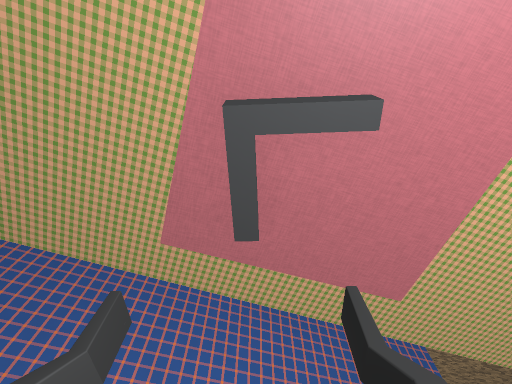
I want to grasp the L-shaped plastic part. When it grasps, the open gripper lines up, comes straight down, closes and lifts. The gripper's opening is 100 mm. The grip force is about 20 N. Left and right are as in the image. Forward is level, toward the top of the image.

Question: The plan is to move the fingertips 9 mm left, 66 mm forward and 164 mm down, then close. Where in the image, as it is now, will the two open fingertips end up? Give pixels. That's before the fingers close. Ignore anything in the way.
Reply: [178, 101] and [292, 97]

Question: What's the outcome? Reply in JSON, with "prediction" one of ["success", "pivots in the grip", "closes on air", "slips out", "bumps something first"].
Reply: {"prediction": "bumps something first"}
